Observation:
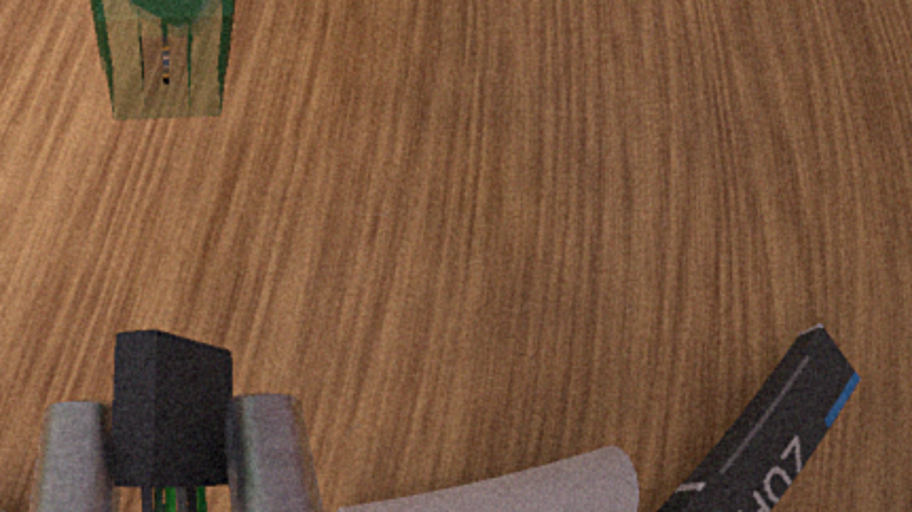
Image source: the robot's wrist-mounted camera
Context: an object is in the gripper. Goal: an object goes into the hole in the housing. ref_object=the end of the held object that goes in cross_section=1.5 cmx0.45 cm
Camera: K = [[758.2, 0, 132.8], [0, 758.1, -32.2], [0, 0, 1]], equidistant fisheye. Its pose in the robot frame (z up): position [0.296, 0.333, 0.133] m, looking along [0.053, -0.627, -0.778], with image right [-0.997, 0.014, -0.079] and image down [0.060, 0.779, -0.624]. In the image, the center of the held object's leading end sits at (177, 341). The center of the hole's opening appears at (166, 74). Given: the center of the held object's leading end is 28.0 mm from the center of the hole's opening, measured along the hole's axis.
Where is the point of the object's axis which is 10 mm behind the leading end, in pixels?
(176, 439)

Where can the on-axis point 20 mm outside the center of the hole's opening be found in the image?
(174, 254)

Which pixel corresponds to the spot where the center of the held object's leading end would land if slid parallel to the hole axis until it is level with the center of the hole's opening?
(167, 94)

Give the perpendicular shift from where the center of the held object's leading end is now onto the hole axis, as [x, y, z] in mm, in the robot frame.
[-0.1, 0.2, 4.8]

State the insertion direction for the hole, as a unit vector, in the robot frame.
[0.00, -1.00, 0.05]

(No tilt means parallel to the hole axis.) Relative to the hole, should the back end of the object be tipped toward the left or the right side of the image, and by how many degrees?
Toward the right side, 3 degrees

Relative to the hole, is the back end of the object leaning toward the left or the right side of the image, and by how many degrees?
Toward the left side, 3 degrees

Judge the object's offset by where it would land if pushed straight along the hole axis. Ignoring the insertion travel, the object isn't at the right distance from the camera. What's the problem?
It's too far from the camera.

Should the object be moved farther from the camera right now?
No

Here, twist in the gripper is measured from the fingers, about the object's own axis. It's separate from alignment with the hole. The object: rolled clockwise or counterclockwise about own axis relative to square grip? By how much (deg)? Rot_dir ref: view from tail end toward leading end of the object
counterclockwise, 31°

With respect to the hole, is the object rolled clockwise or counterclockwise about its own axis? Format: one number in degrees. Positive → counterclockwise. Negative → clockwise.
31

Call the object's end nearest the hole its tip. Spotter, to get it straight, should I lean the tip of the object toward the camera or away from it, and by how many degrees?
Toward the camera, 2°

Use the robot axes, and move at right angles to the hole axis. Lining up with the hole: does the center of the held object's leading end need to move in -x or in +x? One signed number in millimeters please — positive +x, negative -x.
0

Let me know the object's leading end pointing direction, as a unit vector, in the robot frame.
[-0.04, -1.00, 0.01]
